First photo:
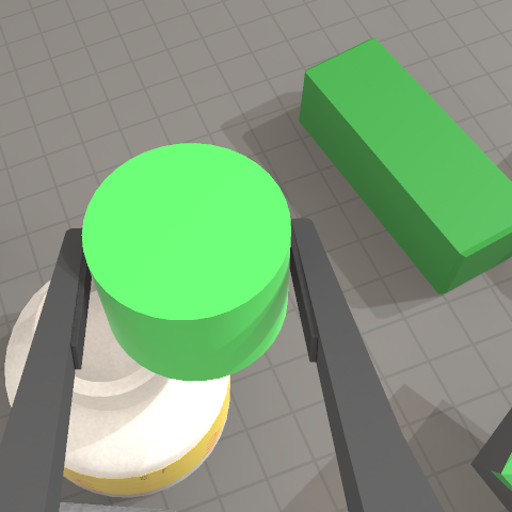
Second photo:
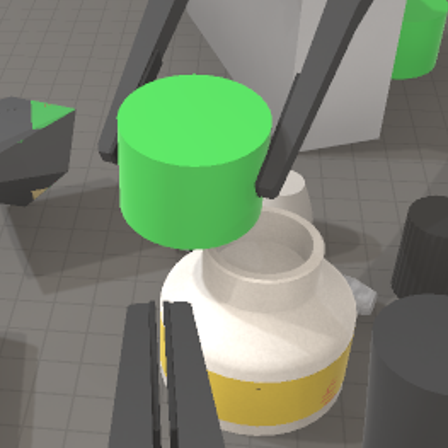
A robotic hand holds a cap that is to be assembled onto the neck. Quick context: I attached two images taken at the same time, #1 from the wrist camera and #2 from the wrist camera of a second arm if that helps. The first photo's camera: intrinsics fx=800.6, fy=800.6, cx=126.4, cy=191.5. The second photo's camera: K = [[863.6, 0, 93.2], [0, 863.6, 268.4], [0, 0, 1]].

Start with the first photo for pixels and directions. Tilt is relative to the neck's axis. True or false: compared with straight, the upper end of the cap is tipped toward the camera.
False
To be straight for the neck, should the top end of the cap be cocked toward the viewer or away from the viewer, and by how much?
Toward the viewer, 4°
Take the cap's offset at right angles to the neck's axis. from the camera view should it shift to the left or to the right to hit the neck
to the left
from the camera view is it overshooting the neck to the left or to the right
to the right
